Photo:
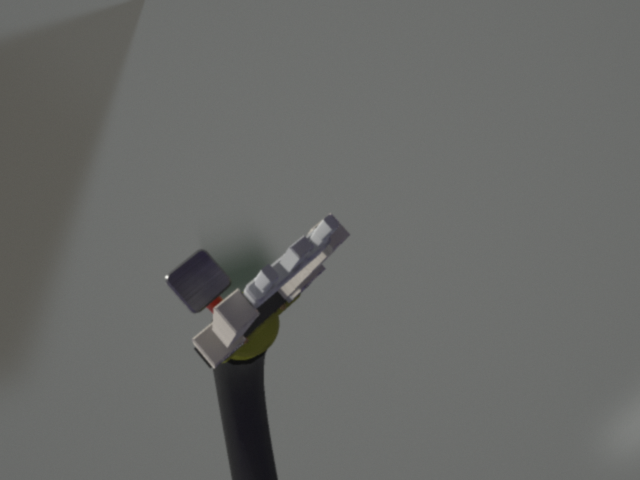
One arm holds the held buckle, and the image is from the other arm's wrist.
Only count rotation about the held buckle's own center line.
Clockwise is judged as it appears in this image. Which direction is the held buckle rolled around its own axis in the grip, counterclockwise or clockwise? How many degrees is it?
0 degrees
